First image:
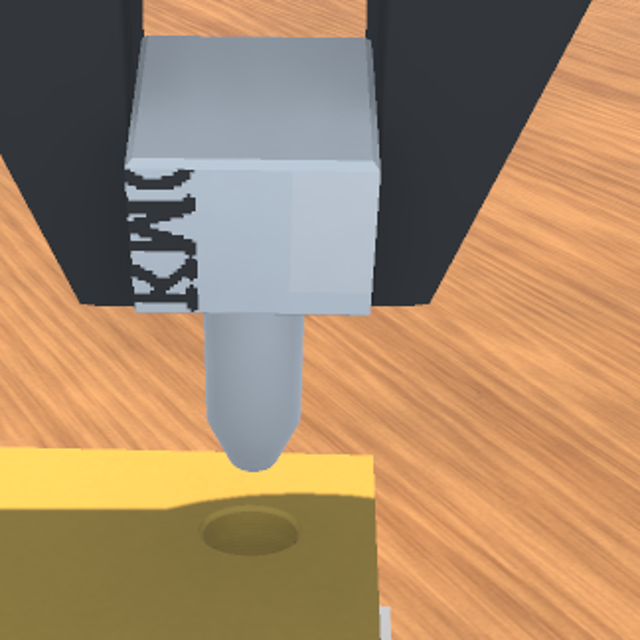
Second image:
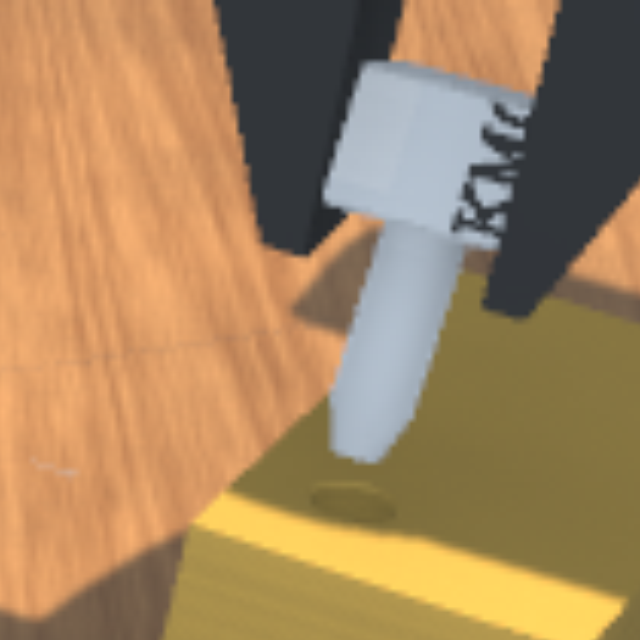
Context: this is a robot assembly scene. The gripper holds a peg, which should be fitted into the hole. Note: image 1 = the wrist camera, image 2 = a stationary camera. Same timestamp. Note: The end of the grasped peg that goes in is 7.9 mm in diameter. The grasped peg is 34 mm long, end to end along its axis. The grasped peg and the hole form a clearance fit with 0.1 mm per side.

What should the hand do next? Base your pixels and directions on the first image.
Tilt the peg's top 18° away from the camera, pivoting on its lower end. Move the peg 0.29 cm toward the camera. Then guide it straight in.
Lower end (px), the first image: [253, 453]
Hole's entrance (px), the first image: [250, 529]
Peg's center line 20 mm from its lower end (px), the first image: [254, 264]
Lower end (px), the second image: [355, 456]
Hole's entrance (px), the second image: [353, 501]
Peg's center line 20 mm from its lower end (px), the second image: [423, 242]
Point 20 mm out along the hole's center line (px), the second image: [403, 304]
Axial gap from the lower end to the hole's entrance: 0.58 cm
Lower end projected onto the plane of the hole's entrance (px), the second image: [341, 512]
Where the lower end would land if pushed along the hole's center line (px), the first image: [253, 513]
